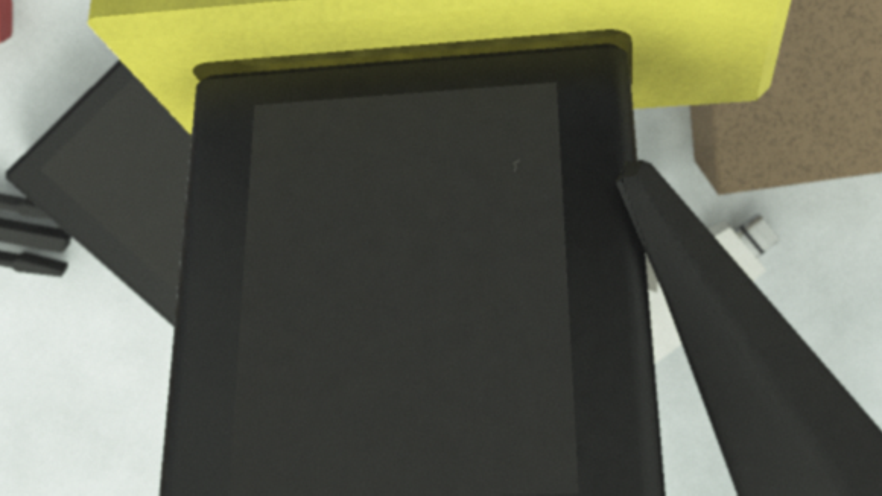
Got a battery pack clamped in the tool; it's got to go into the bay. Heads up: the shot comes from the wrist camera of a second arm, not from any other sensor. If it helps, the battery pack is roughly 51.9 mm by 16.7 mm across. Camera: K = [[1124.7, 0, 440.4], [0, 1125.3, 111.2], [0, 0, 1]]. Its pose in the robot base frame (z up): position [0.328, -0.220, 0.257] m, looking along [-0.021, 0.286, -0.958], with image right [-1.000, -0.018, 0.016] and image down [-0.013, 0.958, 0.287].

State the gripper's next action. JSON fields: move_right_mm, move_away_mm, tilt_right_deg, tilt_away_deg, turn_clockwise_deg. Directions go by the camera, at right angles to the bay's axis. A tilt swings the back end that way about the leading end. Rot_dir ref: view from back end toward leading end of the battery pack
{"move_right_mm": 0.0, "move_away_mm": -0.2, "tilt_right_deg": 0, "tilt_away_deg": 0, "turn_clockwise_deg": 0}
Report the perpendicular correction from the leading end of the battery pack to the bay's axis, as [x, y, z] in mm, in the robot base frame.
[0.0, -0.1, 0.1]
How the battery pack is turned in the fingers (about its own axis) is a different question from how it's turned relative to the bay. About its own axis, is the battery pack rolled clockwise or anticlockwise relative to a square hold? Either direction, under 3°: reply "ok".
clockwise
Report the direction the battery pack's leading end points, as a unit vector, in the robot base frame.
[0.01, -0.76, -0.65]
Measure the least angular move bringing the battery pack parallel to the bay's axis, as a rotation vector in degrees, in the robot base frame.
[0, 0, 0]
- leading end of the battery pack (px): (415, 85)
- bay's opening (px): (415, 78)
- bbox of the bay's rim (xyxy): [184, 27, 633, 121]
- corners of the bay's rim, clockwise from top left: (184, 63), (631, 27), (633, 92), (233, 121)
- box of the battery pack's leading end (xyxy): [202, 42, 620, 122]
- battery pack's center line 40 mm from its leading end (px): (415, 418)
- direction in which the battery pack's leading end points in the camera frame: [-0.01, -0.91, 0.41]
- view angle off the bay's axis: 64°
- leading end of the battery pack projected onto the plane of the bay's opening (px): (415, 79)
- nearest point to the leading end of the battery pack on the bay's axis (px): (415, 84)
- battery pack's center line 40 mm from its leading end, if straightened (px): (415, 418)
